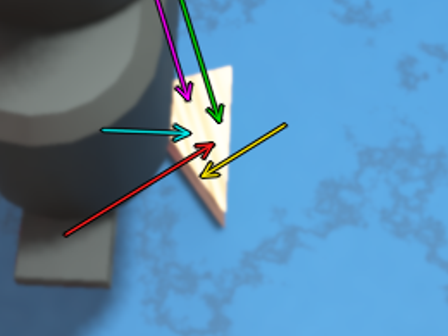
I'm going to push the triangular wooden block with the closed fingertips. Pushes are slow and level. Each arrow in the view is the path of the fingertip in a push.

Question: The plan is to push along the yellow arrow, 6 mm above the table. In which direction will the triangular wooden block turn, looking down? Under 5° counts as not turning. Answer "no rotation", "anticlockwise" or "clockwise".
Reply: clockwise

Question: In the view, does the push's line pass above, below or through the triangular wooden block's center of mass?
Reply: Below it

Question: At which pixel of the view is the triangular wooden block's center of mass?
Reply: [197, 131]

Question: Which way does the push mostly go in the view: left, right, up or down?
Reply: left
